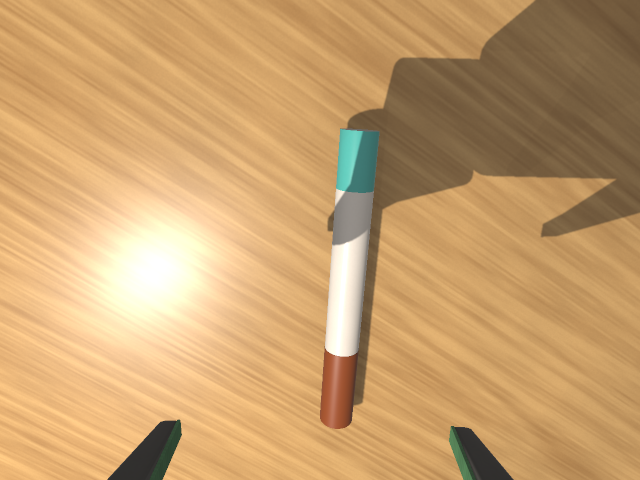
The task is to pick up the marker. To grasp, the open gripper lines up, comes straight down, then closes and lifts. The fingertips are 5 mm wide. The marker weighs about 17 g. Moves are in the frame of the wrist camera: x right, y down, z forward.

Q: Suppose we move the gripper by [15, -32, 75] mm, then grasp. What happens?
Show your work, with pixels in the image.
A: Open fingertips: [265, 287] and [432, 291]
Their height above the table: 5 mm
Way in: clear.
The fingers overlap it by 11 mm from their tips.
Width at the pads: 15 mm
Once gripped, the pads press on it head-on.
Weight: about 17 g
Center of mass: [346, 289], 1 mm horizontally from the middle of where it's gripped
The pads can hold that.
Answer: It's held firmly, and lifts cleanly.
